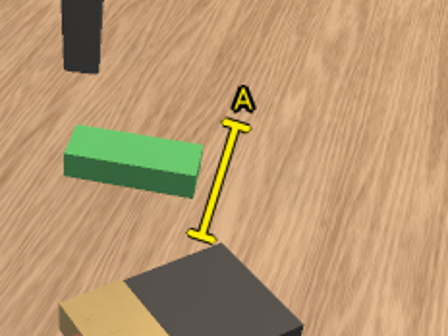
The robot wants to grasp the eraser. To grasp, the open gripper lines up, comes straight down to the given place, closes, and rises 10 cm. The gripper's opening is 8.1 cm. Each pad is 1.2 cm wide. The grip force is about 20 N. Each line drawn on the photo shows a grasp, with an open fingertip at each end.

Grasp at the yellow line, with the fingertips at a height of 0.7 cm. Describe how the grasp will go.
The fingers miss it, and close on air.
